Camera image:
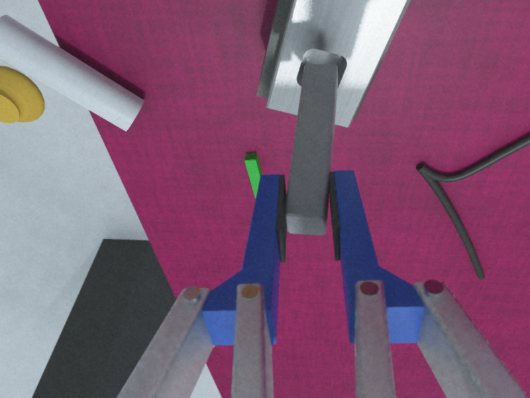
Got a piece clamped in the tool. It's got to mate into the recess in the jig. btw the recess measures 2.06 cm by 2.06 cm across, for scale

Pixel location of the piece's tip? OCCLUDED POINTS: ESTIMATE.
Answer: [321, 76]
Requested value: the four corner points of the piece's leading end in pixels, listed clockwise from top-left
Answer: [305, 64], [336, 64], [336, 86], [307, 87]
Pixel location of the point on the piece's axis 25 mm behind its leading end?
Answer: [316, 119]
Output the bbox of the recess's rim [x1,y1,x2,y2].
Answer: [294, 46, 350, 95]
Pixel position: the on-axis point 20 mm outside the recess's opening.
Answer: [320, 96]
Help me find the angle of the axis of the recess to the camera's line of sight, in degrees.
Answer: 31
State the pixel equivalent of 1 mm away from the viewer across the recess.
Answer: 1.9
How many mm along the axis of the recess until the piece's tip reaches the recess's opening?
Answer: 13 mm
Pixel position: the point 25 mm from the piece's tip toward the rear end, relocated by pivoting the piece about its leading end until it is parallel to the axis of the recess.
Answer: [320, 110]
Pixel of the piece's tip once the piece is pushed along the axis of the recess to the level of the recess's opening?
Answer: [321, 60]
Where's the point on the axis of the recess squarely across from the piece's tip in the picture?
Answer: [320, 88]
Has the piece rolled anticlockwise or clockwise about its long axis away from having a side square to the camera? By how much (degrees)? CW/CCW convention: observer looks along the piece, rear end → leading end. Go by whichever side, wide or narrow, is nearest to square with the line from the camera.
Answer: 7° anticlockwise
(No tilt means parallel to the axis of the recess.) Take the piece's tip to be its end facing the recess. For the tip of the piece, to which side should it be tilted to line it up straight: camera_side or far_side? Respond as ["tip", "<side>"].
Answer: ["tip", "far_side"]
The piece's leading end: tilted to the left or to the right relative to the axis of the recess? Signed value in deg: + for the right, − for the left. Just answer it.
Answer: +3
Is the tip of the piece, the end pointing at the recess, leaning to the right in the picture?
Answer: Yes
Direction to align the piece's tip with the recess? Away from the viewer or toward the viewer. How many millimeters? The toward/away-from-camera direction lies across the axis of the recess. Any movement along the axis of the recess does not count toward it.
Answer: 6 mm away
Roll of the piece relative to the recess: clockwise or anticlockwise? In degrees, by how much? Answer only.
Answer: 20° anticlockwise
